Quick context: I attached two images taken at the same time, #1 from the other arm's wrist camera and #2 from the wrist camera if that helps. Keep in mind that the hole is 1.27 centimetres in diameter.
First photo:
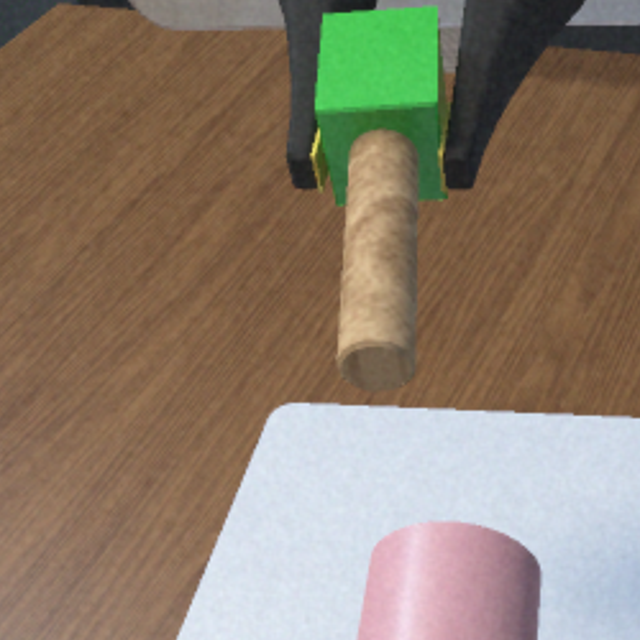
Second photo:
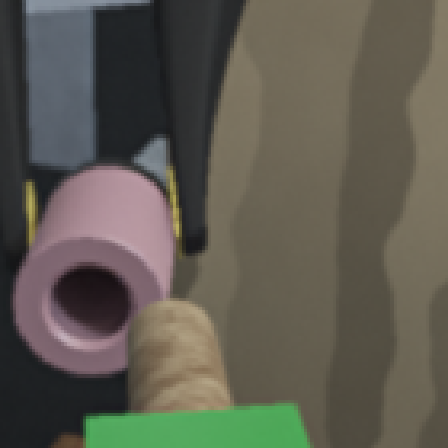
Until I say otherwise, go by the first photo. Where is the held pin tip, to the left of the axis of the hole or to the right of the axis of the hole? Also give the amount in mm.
left, 15.4 mm
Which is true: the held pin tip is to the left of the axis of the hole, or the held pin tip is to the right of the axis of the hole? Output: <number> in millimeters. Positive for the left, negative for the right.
15.4
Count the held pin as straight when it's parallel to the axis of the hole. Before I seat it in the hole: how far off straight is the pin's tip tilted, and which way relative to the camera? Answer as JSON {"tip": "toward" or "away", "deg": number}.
{"tip": "away", "deg": 2}
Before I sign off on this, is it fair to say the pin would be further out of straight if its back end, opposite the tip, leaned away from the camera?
No
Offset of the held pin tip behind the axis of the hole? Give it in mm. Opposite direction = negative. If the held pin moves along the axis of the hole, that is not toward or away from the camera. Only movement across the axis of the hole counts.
-4.5
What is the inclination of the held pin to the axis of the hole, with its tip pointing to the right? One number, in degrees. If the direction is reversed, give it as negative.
6
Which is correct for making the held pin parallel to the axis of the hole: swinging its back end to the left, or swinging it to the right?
right
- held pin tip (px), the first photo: (376, 369)
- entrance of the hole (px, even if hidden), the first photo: (455, 568)
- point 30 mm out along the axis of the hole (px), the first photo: (474, 404)
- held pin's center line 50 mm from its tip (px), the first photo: (384, 143)
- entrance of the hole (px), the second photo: (89, 306)
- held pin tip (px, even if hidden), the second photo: (170, 339)
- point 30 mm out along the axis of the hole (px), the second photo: (66, 393)
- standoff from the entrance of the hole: 29.8 mm
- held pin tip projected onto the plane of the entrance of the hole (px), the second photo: (179, 260)
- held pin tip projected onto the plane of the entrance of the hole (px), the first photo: (346, 534)
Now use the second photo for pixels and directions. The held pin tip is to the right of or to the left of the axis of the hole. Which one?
right
